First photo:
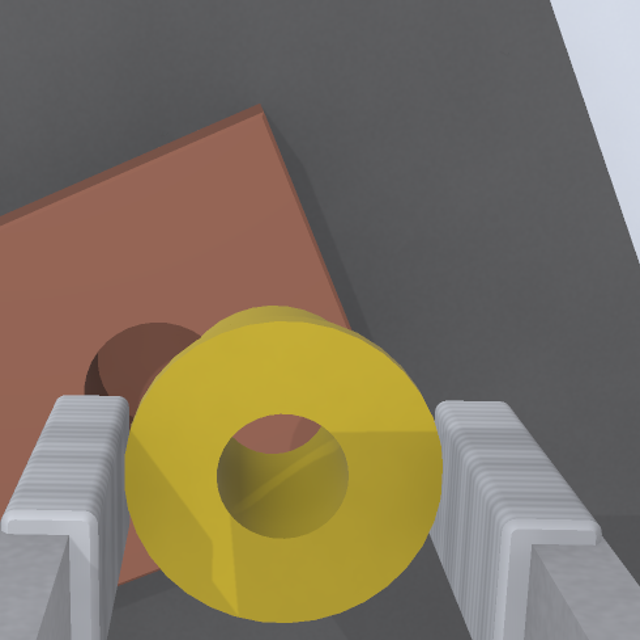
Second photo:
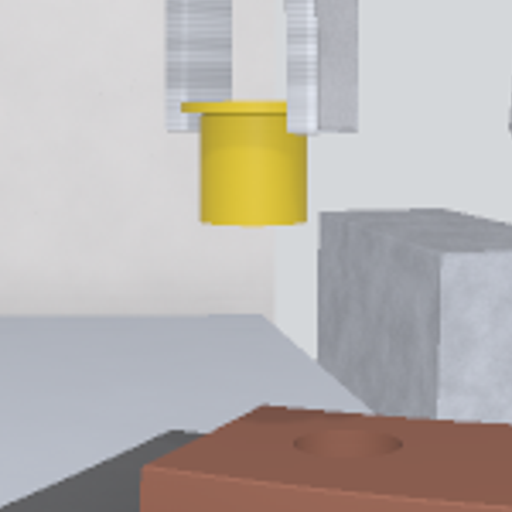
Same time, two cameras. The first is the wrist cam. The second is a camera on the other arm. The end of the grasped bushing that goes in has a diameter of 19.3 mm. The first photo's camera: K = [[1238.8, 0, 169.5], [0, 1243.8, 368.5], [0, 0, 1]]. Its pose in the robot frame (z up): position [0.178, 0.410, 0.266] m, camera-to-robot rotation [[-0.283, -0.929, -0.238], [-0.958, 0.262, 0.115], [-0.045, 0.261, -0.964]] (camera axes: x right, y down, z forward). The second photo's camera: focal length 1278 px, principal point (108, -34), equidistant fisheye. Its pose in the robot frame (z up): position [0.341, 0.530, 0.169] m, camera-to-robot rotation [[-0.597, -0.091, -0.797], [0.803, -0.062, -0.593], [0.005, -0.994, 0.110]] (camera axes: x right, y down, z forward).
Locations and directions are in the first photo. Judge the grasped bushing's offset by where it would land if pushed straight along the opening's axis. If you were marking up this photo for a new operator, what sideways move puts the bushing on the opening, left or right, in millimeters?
Left, 14 mm

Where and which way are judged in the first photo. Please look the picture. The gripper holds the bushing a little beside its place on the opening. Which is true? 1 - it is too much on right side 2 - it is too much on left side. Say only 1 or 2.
1

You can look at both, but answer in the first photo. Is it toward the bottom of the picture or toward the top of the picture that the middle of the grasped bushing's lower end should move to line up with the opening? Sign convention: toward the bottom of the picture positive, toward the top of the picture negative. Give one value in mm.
11

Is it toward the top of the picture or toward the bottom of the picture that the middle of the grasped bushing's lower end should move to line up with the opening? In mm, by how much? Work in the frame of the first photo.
down, 11 mm

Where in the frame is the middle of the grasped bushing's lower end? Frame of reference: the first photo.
(273, 401)

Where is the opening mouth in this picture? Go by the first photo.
(158, 395)

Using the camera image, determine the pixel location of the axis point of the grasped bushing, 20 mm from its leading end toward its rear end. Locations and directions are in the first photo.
(281, 471)

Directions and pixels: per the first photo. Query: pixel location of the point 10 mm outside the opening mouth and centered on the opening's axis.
(154, 418)

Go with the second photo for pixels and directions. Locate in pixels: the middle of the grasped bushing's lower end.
(253, 221)

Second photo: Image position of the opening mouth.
(347, 443)

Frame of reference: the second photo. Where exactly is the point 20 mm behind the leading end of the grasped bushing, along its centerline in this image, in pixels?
(253, 109)

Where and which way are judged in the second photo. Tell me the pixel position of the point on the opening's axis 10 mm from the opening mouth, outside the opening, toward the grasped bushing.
(349, 390)

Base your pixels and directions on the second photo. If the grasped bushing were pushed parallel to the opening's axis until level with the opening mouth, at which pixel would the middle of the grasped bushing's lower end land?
(250, 441)

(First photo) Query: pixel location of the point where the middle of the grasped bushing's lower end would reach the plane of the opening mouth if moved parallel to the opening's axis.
(261, 311)

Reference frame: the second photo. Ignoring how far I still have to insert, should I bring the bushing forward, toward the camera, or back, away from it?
I should bring it forward.

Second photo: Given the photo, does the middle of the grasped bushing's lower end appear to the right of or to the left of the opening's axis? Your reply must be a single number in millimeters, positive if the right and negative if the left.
-18

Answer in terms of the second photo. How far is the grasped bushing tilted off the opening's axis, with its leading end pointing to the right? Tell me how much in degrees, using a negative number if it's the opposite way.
0
